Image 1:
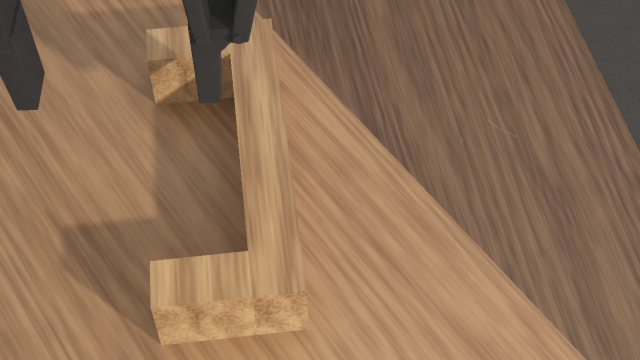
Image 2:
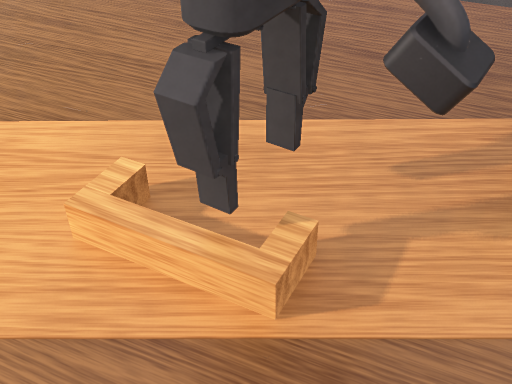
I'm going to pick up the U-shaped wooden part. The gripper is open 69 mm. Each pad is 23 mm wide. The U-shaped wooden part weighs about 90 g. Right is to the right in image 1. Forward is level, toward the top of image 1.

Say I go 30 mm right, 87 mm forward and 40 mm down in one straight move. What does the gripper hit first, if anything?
The U-shaped wooden part
